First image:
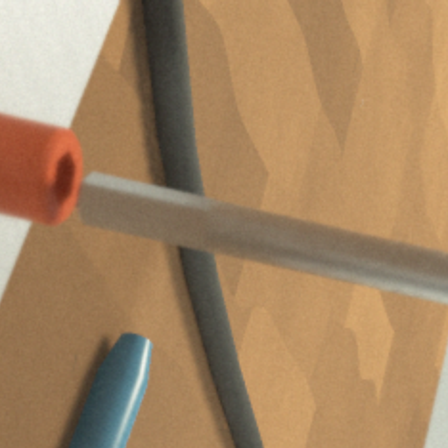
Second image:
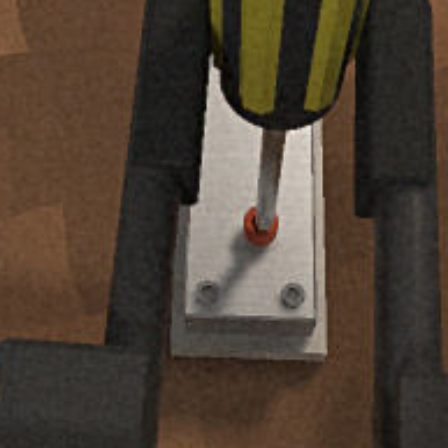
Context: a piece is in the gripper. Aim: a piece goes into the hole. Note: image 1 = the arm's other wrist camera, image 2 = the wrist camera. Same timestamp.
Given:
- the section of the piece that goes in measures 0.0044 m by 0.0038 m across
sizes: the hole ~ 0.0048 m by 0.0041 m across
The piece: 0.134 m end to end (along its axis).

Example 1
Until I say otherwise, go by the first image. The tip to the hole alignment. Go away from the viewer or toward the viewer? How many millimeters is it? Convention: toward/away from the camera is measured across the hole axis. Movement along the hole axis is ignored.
toward, 0.1 mm
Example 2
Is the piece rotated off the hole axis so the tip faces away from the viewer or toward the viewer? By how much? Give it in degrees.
0°
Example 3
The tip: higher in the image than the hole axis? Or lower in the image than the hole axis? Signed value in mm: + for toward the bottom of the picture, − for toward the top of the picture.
1.2
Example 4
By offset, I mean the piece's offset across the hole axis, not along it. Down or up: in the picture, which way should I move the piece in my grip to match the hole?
up
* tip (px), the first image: [84, 197]
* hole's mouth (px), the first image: [64, 178]
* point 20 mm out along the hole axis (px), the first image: [318, 235]
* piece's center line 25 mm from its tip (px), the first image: [397, 267]
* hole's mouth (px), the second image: [261, 220]
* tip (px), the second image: [264, 222]
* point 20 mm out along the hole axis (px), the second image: [264, 189]
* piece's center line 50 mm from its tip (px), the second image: [274, 131]
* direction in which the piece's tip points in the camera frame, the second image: [0.05, 0.43, 0.90]
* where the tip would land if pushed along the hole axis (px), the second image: [264, 225]
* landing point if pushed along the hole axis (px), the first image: [62, 192]
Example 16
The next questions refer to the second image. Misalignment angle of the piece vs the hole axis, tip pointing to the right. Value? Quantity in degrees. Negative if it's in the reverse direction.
0
